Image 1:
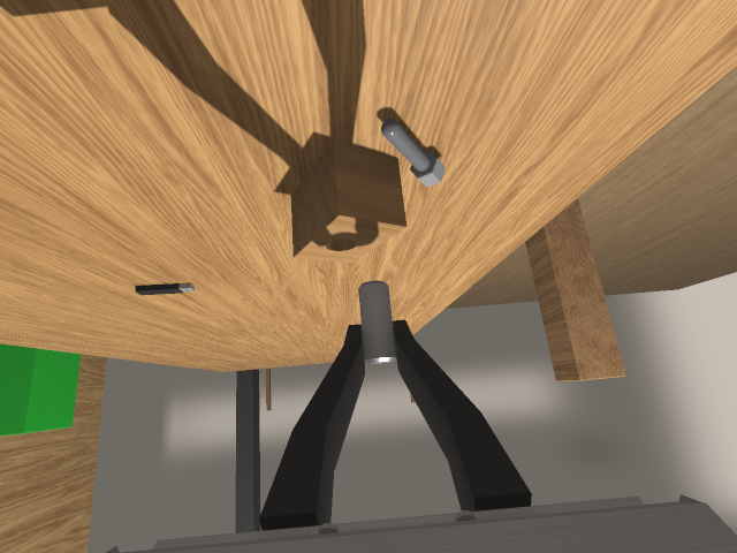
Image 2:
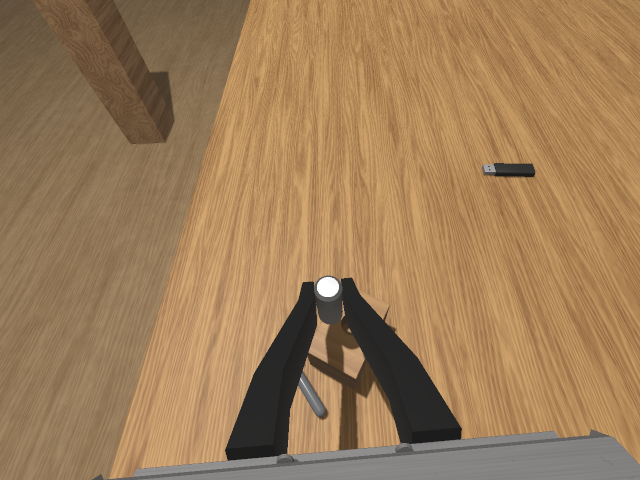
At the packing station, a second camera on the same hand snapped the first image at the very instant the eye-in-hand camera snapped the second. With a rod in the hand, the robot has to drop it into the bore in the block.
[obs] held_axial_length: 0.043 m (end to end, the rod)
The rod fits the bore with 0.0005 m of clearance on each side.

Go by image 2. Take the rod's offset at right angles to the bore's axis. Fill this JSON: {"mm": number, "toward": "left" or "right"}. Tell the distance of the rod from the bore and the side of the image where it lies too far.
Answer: {"mm": 16.0, "toward": "left"}

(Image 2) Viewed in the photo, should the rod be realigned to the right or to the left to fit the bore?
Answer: Right

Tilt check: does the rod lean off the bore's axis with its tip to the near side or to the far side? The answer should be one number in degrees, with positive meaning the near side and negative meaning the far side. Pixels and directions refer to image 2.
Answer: 0

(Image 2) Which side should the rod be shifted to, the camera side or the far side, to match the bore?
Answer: The far side, 1.3 mm.

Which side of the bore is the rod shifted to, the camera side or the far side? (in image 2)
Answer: The camera side, 1.3 mm.
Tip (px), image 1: (373, 283)
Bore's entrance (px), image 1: (341, 245)
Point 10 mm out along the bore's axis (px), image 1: (342, 261)
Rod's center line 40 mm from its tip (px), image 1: (380, 356)
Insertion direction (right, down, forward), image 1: [-0.09, -0.96, 0.28]
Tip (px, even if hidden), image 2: (330, 313)
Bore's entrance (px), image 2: (352, 323)
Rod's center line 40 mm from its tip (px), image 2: (328, 289)
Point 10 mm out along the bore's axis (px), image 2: (353, 319)
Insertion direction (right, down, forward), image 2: [0.06, 0.55, 0.83]
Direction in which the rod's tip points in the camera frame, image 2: [0.06, 0.55, 0.83]
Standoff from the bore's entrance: 24.6 mm
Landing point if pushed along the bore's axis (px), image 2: (331, 325)
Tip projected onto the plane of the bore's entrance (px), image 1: (369, 242)
